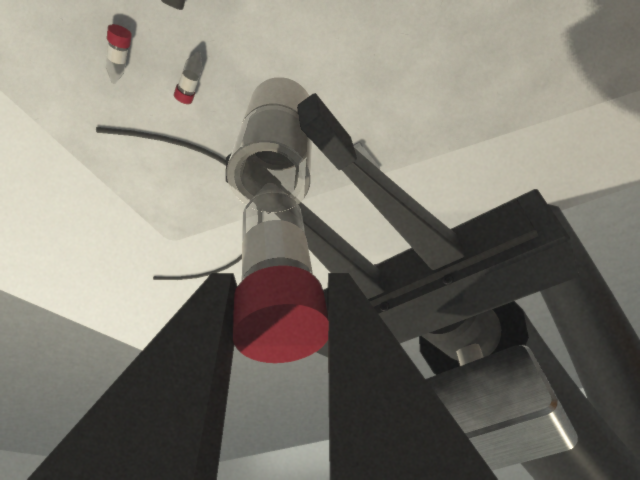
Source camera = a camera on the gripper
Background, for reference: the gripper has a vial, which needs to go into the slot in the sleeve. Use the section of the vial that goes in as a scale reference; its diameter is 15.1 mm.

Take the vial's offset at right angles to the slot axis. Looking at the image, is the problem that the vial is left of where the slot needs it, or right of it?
It's right of it.

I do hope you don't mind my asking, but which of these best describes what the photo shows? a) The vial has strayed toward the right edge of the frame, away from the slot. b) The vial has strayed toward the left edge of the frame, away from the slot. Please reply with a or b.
a

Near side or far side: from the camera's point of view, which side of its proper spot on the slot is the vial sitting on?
Far side

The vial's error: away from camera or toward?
Away from the camera.

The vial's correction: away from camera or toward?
Toward the camera.

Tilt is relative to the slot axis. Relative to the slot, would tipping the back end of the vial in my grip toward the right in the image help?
No

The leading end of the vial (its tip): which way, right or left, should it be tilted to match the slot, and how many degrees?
Right, 8°

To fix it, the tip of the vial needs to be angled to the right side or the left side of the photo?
It needs to be angled to the right side.

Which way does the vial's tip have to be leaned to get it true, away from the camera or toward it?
Toward

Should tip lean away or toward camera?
toward
